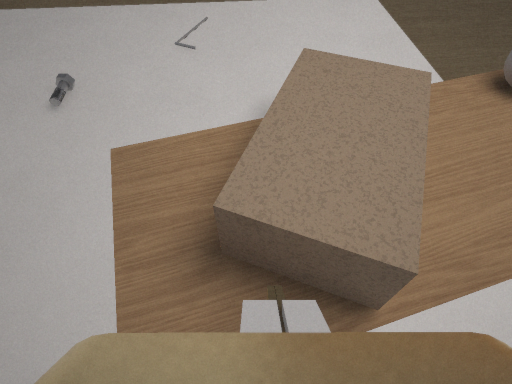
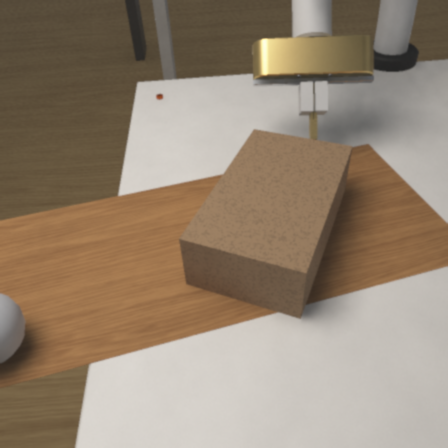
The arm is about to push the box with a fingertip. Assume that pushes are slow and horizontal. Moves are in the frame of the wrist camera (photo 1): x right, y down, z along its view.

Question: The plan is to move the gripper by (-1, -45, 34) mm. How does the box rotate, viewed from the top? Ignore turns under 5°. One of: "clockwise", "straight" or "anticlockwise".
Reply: clockwise

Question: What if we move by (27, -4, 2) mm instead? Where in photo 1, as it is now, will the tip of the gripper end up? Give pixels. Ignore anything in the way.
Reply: (326, 284)

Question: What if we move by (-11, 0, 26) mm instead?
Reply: (252, 279)

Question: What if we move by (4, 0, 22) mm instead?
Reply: (278, 281)

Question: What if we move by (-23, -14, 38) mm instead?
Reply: (234, 252)
